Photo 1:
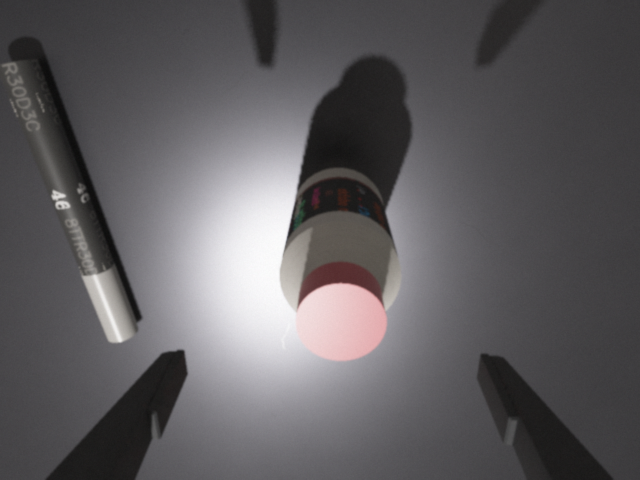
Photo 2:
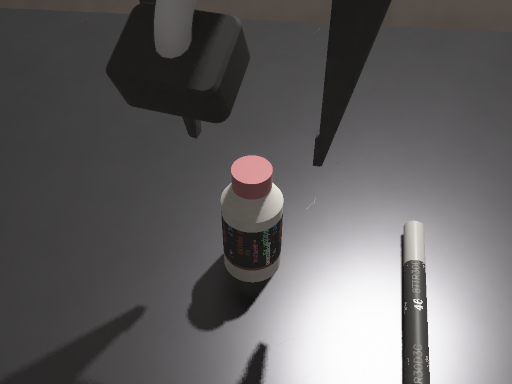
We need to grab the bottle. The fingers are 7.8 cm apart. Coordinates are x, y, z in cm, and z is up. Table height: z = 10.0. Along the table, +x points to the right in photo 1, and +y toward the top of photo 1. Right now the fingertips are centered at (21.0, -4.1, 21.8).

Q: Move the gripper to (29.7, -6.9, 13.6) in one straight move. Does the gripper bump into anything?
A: Yes

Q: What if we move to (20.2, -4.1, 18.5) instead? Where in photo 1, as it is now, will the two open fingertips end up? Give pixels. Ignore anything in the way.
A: (189, 297) and (424, 299)

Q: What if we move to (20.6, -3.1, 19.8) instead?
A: (188, 292) and (449, 295)

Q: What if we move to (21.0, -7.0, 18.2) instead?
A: (223, 362) and (439, 365)

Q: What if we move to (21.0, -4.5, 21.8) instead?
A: (188, 374) and (475, 378)
